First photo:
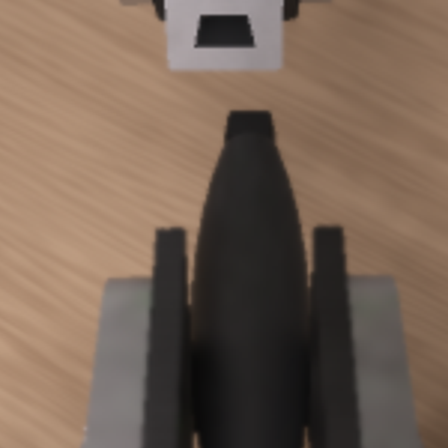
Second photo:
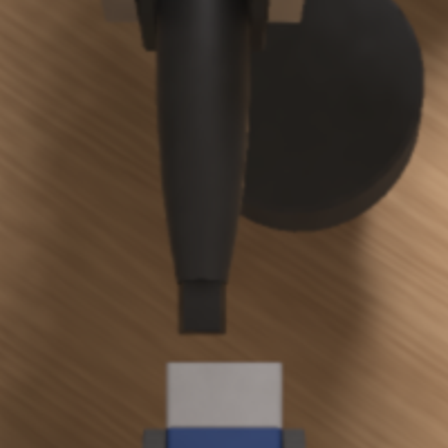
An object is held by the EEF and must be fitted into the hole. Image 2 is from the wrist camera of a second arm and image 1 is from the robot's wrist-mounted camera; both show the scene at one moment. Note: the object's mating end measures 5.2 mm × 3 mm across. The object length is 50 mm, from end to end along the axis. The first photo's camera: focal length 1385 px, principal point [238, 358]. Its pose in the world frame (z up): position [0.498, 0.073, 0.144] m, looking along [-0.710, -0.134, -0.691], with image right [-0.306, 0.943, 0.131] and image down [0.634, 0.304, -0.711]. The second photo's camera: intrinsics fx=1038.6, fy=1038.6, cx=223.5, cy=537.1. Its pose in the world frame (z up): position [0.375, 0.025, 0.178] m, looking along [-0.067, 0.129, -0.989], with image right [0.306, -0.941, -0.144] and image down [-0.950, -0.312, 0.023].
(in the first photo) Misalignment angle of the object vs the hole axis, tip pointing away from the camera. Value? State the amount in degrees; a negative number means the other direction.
3

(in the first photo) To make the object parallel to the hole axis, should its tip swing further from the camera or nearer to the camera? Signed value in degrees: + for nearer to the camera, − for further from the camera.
3

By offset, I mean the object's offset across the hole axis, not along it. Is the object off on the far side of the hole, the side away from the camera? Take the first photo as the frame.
Yes
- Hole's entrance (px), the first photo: [224, 31]
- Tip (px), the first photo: [249, 123]
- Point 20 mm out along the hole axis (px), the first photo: [223, 160]
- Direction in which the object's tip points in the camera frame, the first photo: [0.00, -0.68, 0.73]
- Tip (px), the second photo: [202, 333]
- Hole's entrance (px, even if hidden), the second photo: [223, 370]
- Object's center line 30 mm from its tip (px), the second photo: [202, 47]
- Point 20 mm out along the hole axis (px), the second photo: [223, 172]
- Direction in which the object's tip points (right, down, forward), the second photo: [0.00, 1.00, 0.05]
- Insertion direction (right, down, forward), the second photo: [0.00, 1.00, -0.01]
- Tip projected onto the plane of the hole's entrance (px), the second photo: [202, 381]
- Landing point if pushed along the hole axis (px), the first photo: [249, 91]
